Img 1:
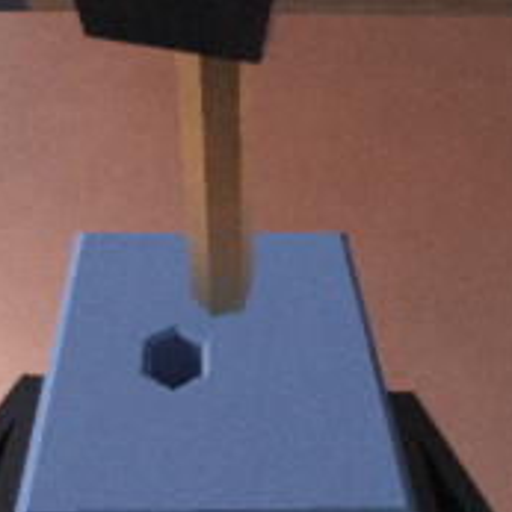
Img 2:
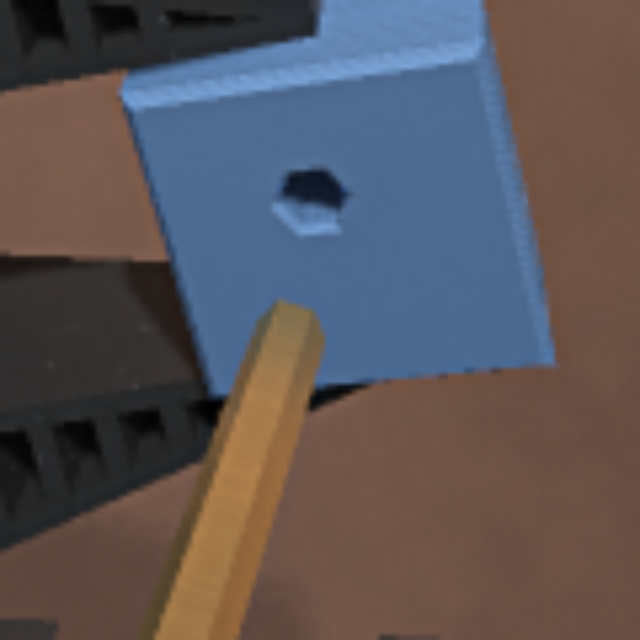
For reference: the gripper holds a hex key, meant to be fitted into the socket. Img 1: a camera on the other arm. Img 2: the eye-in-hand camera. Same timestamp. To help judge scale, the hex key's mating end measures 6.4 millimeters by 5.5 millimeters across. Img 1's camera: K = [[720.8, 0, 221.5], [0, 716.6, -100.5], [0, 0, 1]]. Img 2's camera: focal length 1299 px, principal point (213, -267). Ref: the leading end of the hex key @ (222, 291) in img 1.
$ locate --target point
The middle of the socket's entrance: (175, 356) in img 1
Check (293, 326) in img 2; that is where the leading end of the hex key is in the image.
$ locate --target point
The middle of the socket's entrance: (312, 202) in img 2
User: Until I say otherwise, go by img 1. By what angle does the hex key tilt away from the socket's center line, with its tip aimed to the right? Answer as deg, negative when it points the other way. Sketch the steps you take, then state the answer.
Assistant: Tip at (222, 291)
20 mm back along its center line: (217, 142)
If it were straight, that would be at (227, 122)
The difference has a component of 11.3 px to the left
At about 11.0 px/mm, that's 11.3 / 11.0 = 1.0 mm
Its rear end leans asin(1.0 / 20) = 3° that way, so its tip points to the right
So: +3

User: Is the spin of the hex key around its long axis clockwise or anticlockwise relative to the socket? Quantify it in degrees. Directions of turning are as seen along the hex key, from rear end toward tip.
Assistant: Clockwise, 21°

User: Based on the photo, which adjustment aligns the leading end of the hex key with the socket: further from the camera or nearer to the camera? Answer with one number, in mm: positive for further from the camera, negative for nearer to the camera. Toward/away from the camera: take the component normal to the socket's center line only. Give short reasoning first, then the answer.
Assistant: Img 1: tip at (222, 291), socket at (175, 356)
Img 2: tip at (293, 326), socket at (312, 202)
Let g be the gap along the axis, d the offset away from img 1's camera, and s the offset to the right in img 1
s ≈ 4.7 mm
In img 1 it looks 5.5 mm out along the axis: 0.64 g + 0.77 d - 0.03 s = 5.5
In img 2 it looks 10.7 mm out along the axis: 0.59 g - 0.25 d + 0.77 s = 10.7
Solving: g = 11.2 mm, d = -2.0 mm
So: +2.0

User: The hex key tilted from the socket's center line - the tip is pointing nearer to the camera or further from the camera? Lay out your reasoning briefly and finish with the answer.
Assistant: If it were straight, the hex key would be seen about 44° from end-on
It's seen about 36° from end-on
Its rear end leans 44 - 36 = 8° nearer to the camera, so its tip points further from the camera
So: Further

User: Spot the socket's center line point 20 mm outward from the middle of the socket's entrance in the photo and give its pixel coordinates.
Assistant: (177, 205)

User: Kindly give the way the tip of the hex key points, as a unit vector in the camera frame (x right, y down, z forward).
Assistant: [0.02, 0.90, 0.43]

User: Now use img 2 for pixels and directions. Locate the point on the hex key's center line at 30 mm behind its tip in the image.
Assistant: (191, 625)

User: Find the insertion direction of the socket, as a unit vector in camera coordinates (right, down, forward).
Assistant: [0.15, -0.28, 0.95]

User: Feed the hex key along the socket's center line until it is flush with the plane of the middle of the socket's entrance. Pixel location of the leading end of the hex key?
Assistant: (303, 245)

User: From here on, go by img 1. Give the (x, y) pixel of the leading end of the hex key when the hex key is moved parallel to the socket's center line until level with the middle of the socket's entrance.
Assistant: (219, 373)

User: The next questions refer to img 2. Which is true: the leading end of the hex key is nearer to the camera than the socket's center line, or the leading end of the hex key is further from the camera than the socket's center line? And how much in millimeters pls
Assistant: Further, 5.1 mm

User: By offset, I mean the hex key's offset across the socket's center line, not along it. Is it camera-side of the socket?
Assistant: No.
